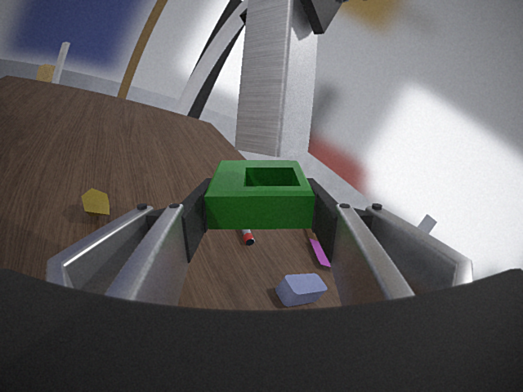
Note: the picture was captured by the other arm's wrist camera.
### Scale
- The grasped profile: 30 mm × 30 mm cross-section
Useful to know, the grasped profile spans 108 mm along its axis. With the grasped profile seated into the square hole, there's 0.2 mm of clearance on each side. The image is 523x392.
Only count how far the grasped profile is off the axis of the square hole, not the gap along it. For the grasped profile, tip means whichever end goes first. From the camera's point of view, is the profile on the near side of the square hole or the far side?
The near side.
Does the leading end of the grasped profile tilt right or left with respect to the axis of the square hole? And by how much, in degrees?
4 degrees left
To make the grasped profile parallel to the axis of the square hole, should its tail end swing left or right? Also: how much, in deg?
4 degrees left
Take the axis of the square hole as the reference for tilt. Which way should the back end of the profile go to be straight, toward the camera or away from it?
Toward the camera, by 9°.
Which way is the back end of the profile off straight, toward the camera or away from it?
Away from the camera, by 9°.
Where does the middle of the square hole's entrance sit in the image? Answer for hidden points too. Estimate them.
x=270, y=175
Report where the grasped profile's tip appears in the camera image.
x=271, y=151
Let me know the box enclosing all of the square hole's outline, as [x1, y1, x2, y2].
[243, 167, 300, 186]
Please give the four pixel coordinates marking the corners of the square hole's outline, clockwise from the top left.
x=245, y=167, x=292, y=167, x=300, y=186, x=243, y=186
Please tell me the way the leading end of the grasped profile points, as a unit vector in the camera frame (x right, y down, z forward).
[-0.08, 0.95, 0.29]
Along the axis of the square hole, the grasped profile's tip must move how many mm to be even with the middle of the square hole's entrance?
16 mm
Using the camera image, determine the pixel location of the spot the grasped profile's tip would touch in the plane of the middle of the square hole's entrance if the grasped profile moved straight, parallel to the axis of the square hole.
x=271, y=178
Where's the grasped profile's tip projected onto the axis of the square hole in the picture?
x=271, y=150
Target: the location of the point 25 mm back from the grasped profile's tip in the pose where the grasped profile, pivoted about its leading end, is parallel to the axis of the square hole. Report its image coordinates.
x=272, y=106
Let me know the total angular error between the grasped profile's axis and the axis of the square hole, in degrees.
10
